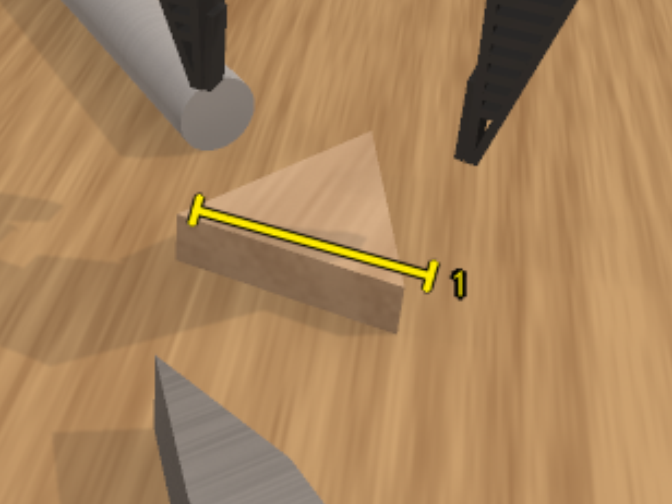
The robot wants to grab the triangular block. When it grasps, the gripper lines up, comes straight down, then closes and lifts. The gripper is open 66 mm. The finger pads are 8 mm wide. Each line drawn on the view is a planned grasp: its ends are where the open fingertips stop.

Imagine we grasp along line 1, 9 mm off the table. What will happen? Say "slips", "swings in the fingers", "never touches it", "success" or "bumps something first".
success
